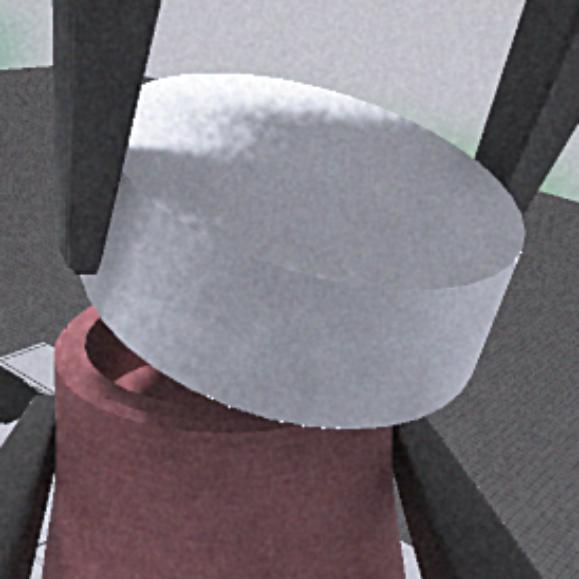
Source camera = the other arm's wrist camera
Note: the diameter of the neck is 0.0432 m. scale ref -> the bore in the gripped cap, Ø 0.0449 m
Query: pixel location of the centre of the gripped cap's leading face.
(278, 286)
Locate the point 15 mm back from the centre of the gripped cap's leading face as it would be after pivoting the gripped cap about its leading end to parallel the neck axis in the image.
(279, 168)
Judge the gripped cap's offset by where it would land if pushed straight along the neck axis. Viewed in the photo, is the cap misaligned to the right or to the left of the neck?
Right
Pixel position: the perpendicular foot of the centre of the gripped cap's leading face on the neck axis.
(224, 273)
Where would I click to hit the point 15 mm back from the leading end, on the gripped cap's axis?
(309, 180)
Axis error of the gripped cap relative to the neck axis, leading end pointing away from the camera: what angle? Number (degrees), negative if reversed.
11
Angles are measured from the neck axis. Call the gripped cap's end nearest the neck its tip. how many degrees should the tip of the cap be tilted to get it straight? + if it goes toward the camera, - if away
+11°
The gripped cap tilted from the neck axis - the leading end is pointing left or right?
left
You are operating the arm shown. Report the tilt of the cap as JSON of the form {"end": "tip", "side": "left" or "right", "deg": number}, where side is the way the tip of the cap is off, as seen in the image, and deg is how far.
{"end": "tip", "side": "left", "deg": 13}
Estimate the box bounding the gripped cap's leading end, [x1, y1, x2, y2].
[79, 184, 474, 430]
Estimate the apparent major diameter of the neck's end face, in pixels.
327 px
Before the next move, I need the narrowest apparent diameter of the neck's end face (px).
144 px
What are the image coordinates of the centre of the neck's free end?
(223, 337)
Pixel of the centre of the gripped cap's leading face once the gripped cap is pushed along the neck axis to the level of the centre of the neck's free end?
(277, 353)
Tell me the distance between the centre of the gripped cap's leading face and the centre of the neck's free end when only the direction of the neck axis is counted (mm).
8.7 mm
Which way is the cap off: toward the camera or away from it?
Toward the camera, 4.2 mm.
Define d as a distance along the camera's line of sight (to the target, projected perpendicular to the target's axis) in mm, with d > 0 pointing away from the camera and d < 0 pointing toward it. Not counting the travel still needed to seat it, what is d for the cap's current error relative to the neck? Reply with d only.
-4.2
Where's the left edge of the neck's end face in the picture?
(63, 334)
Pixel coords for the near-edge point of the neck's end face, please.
(218, 421)
